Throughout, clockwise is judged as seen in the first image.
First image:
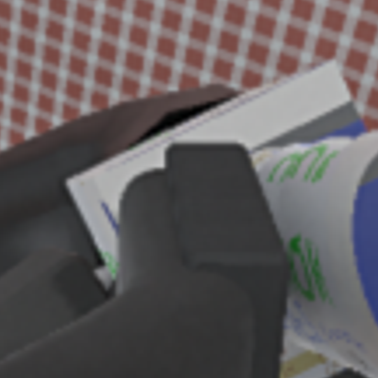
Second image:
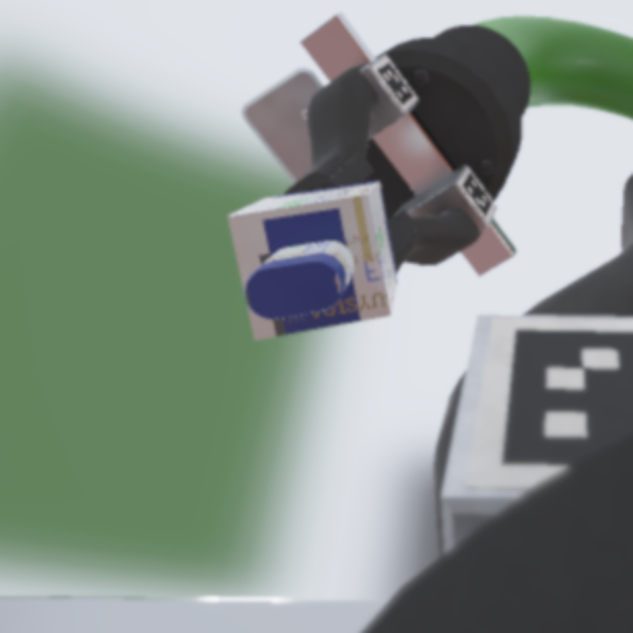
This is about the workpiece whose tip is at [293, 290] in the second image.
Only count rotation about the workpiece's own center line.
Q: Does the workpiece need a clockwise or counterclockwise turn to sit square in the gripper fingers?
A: clockwise

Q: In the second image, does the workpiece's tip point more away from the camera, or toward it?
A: toward
